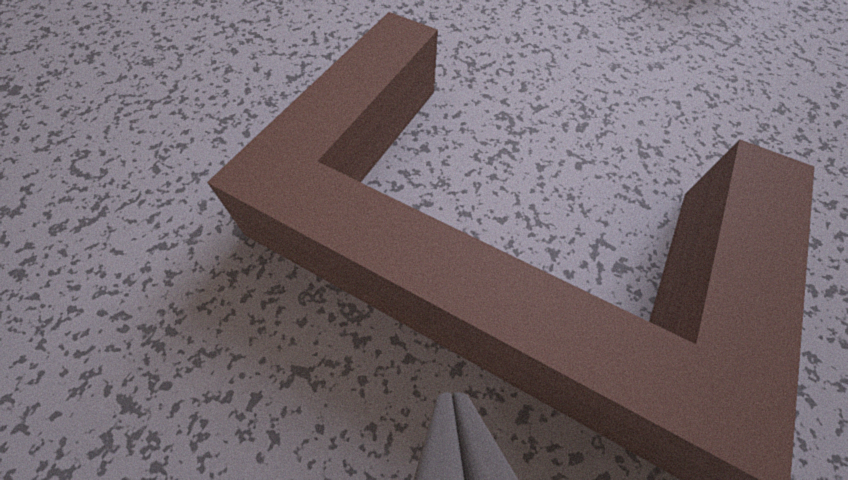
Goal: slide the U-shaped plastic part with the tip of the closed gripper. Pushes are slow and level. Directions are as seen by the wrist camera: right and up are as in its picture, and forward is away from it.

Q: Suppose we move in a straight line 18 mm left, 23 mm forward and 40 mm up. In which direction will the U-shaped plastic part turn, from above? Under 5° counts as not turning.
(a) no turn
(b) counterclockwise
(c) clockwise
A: c
